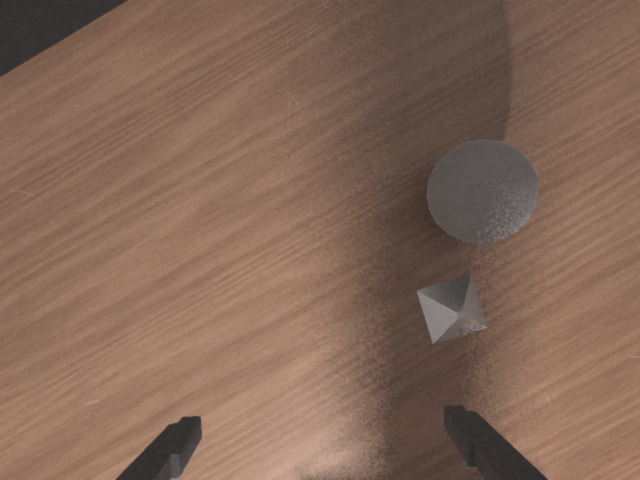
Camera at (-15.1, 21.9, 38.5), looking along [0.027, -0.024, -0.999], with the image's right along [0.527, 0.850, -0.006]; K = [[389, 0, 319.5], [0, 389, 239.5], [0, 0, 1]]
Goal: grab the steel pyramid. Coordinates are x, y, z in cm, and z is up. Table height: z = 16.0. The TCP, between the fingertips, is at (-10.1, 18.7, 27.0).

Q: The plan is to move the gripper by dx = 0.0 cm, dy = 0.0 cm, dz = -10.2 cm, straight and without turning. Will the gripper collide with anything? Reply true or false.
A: false

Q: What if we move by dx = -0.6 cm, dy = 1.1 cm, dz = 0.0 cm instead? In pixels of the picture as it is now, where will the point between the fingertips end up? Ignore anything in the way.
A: (342, 385)

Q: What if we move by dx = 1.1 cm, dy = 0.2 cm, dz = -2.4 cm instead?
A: (342, 410)

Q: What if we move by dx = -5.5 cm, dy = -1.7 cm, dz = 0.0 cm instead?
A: (177, 299)
